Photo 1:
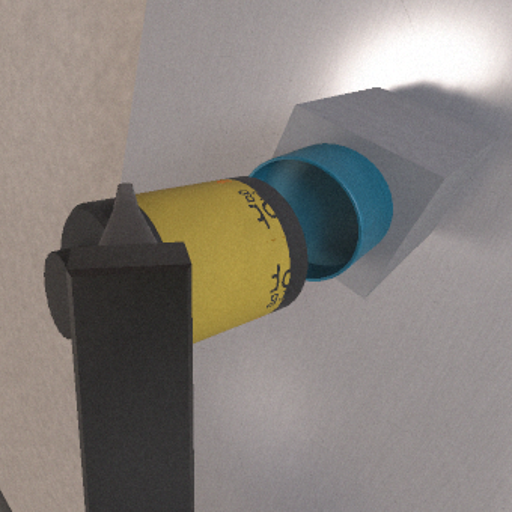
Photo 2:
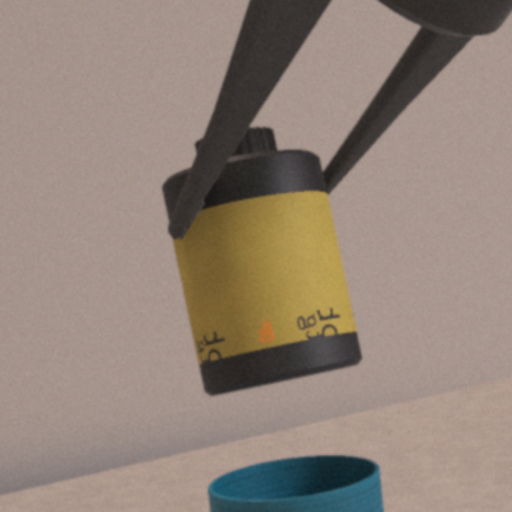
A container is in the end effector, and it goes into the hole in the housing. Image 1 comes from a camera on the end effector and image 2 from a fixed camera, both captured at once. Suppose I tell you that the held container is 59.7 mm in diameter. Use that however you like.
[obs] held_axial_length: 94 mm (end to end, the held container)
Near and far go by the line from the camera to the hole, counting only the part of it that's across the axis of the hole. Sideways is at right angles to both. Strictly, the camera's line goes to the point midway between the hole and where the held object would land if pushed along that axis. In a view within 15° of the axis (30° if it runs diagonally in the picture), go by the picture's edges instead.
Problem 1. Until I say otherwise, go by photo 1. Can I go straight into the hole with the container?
Not yet. Tilt the container's tail end 9.6° toward the bottom of the picture and 7.1° to the near side, pivoting on its leading end. Then guide it straight in.
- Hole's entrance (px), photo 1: [294, 219]
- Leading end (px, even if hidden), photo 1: [254, 241]
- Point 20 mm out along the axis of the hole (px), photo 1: [273, 230]
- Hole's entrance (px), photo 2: [294, 476]
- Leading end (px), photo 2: [285, 380]
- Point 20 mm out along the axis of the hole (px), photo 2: [289, 424]
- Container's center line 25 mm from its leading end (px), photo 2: [271, 315]
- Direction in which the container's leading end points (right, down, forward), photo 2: [0.21, 0.98, -0.03]
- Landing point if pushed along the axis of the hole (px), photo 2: [295, 476]
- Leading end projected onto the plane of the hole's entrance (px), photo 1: [294, 218]
